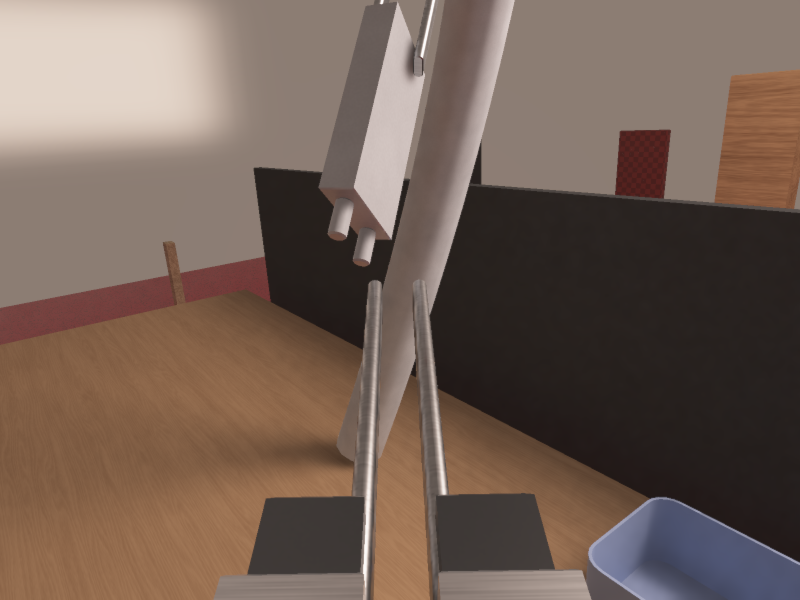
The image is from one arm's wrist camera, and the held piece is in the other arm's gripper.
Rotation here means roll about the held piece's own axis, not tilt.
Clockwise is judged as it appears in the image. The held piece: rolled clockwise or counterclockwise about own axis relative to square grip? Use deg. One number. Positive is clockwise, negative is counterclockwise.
-17
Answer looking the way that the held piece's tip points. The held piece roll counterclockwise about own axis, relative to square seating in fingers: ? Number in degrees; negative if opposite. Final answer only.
-17
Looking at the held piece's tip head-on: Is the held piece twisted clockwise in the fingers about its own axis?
No
